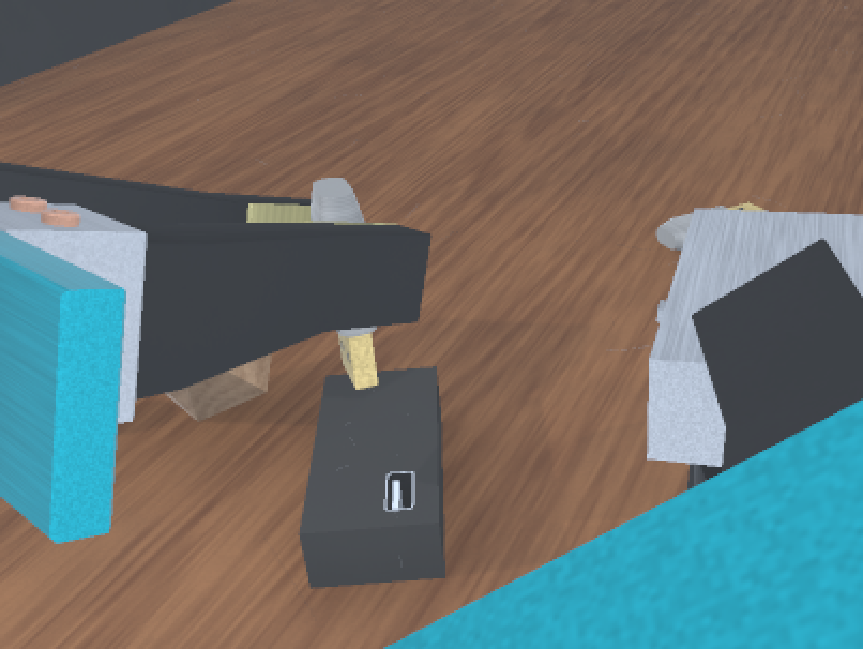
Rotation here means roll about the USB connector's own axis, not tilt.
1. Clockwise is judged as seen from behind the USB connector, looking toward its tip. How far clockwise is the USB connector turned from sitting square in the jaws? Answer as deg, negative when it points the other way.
27

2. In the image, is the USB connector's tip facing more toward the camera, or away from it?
away
